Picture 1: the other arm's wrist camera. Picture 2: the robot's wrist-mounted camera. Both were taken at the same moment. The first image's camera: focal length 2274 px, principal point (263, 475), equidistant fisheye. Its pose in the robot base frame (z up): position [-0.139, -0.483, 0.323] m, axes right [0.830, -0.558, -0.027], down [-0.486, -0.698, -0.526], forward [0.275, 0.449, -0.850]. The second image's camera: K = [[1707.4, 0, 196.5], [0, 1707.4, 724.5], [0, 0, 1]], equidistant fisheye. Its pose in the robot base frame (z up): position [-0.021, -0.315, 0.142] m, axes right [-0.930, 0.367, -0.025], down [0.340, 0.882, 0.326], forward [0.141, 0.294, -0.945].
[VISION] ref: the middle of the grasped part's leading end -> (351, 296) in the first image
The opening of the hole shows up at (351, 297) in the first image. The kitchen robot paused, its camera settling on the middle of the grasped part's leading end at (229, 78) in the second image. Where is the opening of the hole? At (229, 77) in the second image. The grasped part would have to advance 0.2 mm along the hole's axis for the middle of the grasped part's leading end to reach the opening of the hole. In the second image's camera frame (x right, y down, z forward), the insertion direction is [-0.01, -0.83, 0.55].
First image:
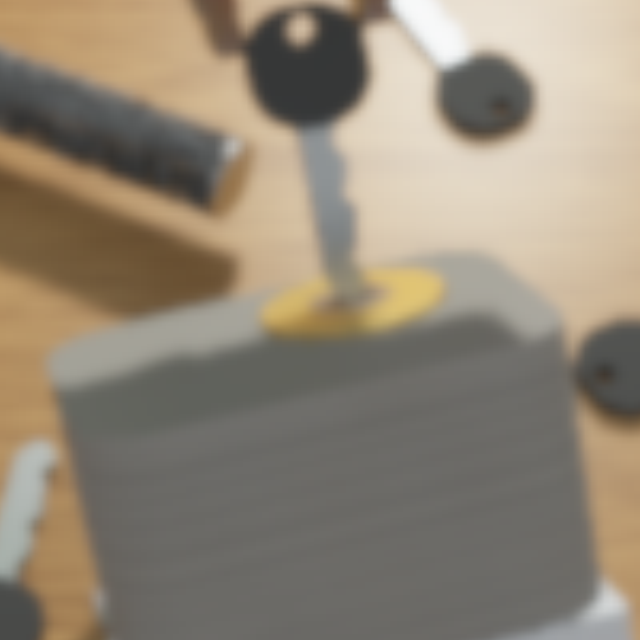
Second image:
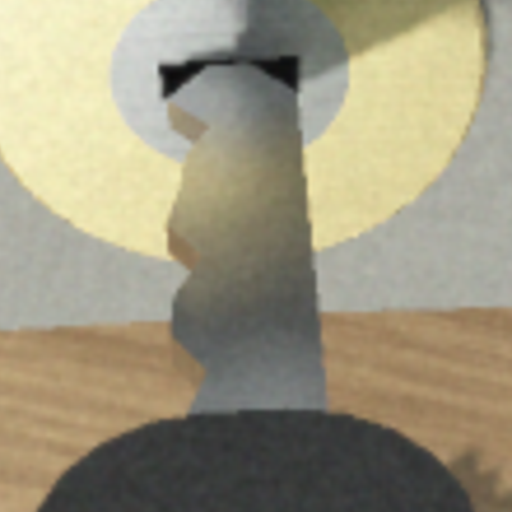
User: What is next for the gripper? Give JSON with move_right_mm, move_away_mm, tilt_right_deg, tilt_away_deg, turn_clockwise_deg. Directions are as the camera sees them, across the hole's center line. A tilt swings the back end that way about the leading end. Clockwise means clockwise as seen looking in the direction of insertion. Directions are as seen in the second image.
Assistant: {"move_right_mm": 0.0, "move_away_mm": 0.0, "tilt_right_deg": 0, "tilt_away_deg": 0, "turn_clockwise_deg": 0}
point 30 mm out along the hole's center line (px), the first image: (315, 105)
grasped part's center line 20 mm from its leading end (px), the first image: (327, 169)
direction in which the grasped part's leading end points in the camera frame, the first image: [0.19, 0.91, 0.36]
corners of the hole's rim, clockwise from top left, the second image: (158, 62), (299, 55), (300, 92), (161, 99)
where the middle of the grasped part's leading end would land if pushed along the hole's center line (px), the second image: (229, 77)
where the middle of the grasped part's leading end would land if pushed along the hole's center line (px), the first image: (351, 297)
